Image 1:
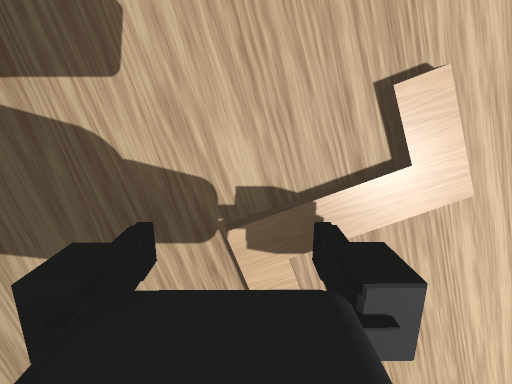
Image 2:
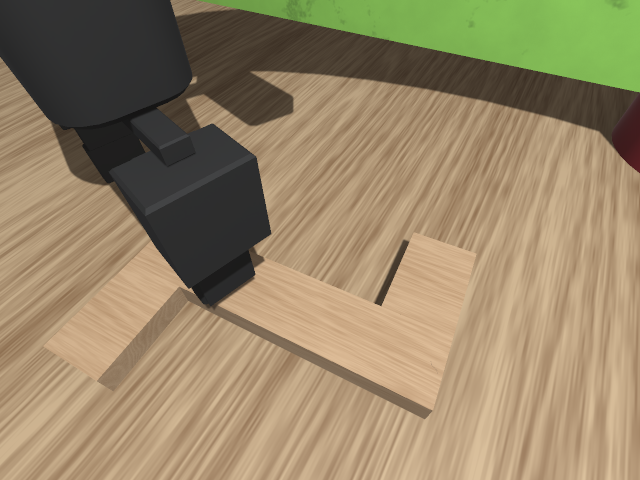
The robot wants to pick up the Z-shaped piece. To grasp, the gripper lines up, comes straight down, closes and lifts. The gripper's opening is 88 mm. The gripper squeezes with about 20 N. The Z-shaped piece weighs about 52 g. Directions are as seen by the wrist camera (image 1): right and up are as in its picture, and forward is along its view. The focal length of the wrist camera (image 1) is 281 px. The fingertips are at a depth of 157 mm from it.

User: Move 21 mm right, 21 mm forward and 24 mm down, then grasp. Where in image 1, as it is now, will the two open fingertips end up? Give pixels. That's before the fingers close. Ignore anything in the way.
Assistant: [199, 275] and [338, 274]

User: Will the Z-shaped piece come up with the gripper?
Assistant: Yes
